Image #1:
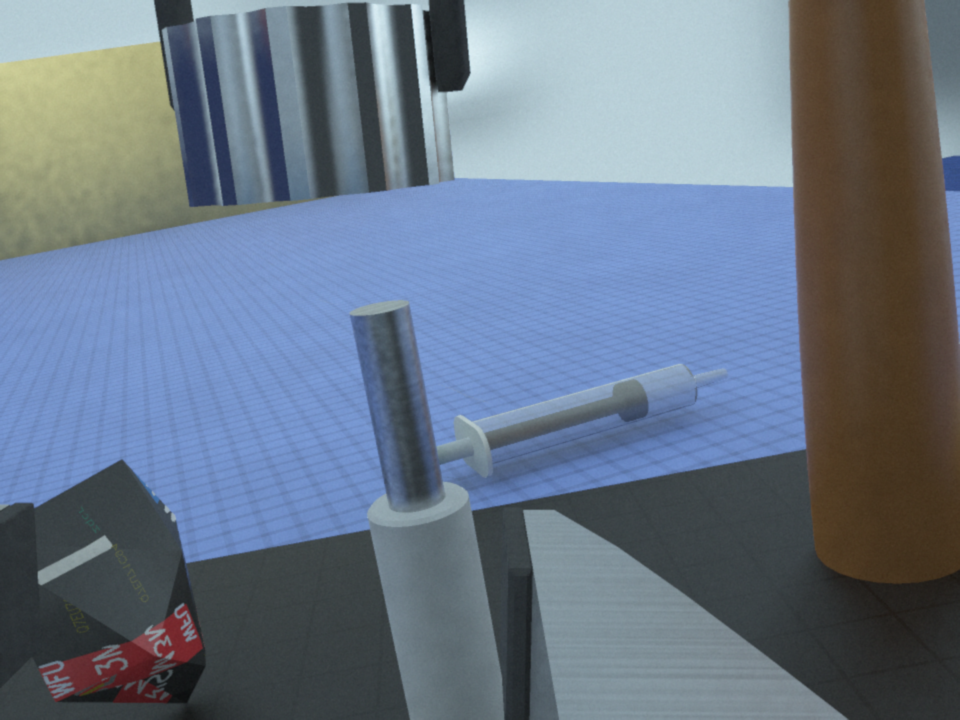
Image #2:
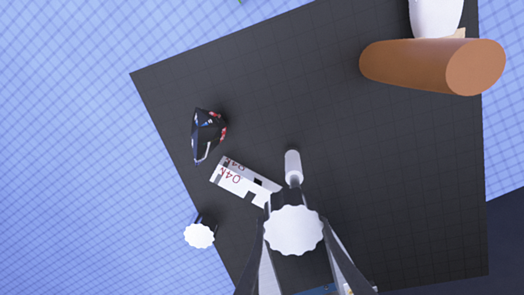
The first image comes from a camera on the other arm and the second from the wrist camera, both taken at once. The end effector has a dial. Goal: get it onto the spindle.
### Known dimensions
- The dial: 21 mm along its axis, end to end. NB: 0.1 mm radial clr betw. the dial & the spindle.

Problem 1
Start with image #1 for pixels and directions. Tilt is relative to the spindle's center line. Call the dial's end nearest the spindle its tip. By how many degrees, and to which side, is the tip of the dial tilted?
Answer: 4.5° to the left
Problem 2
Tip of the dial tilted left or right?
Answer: Left
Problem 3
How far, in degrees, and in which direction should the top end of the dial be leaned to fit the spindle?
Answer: 4.5° to the left
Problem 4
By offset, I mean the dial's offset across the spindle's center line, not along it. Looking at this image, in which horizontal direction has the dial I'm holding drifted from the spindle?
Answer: To the left.
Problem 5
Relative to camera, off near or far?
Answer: Far
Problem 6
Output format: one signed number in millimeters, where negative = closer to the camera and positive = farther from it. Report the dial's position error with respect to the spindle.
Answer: 2.2
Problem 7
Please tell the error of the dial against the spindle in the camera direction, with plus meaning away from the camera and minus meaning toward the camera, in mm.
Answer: +2.2 mm
